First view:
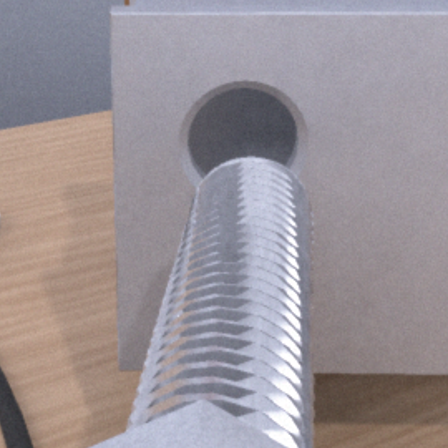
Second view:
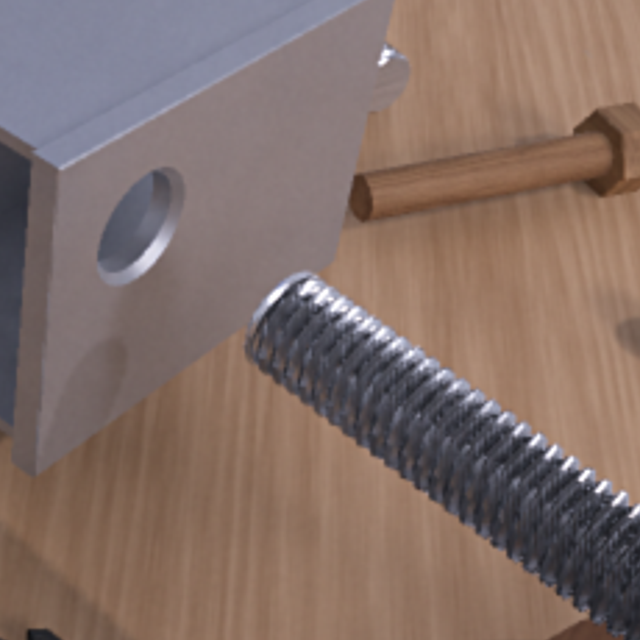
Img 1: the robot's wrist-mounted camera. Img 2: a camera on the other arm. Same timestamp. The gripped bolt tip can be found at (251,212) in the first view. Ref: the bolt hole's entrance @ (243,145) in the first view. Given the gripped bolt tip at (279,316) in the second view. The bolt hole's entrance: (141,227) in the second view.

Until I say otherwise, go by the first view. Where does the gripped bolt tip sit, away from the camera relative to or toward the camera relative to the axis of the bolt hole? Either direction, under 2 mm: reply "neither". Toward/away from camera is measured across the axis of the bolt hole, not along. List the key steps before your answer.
The first view: tip at (251,212), bolt hole at (243,145)
The second view: tip at (279,316), bolt hole at (141,227)
Let g be the gap along the axis, d the offset away from the first view's camera, and s the offset to the right in the first view
s ≈ -0.2 mm
In the first view it looks 10.9 mm out along the axis: 0.3 g + 0.95 d = 10.9
In the second view it looks 29.0 mm out along the axis: 0.88 g + 0.37 d + 0.29 s = 29.0
Solving: g = 32.5 mm, d = 1.2 mm
=> neither

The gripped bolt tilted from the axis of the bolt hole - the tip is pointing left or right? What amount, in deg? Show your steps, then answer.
Tip at (251,212)
50 mm back along its center line: (229,366)
If it were straight, that would be at (270,364)
The difference has a component of 41.0 px left
At about 8.46 px/mm, that's 41.0 / 8.46 = 4.8 mm
Its rear end leans asin(4.8 / 50) = 6° that way, so its tip points right
=> right, 6°
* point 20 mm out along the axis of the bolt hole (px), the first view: (247,180)
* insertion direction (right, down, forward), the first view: [0.04, -0.43, 0.90]
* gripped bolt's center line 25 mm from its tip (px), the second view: (387,394)
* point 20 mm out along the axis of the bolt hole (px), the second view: (225,278)
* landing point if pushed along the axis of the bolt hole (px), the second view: (141,231)
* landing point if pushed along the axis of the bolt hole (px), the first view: (243,150)
